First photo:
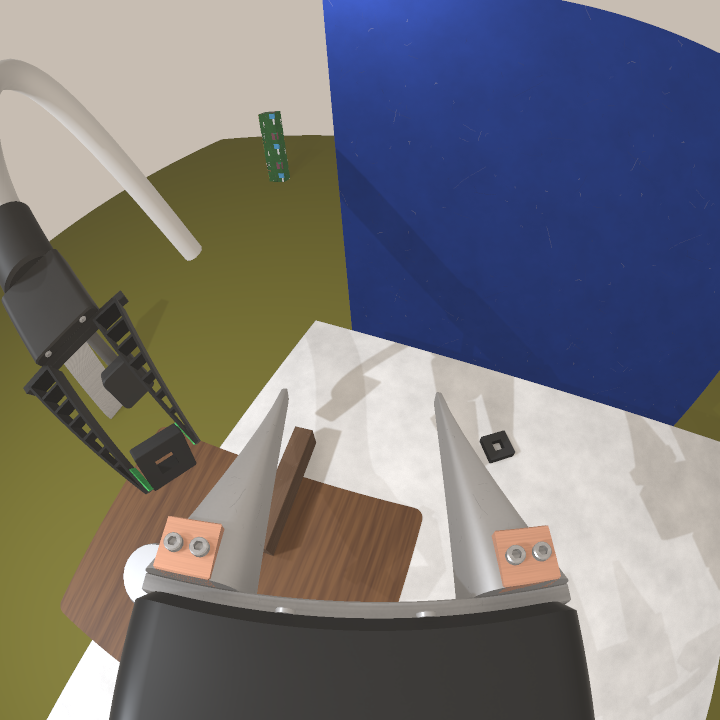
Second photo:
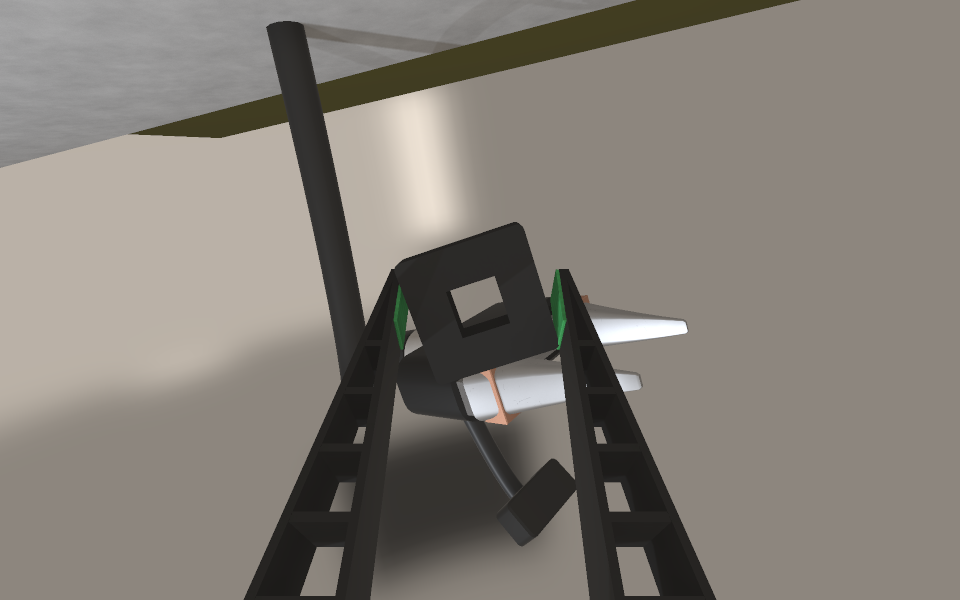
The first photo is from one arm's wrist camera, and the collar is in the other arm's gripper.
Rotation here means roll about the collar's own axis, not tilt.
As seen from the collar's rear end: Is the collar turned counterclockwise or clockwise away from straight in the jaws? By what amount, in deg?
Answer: Counterclockwise, 18.5°
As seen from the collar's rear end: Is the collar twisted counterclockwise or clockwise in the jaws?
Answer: Counterclockwise
